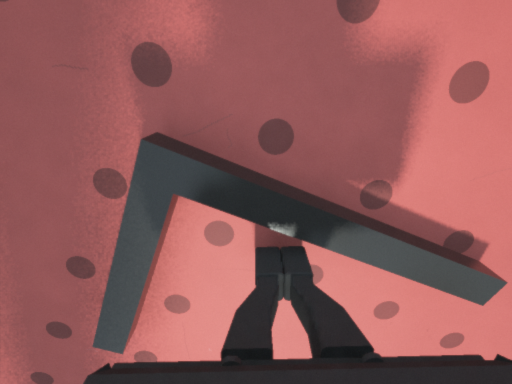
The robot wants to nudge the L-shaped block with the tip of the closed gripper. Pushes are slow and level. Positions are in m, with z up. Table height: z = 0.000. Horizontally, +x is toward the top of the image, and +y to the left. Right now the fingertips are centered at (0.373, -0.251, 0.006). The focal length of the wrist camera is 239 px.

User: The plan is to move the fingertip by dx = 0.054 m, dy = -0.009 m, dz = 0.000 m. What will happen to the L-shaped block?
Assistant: It slides, and turns counterclockwise by about 20° (seen from above).
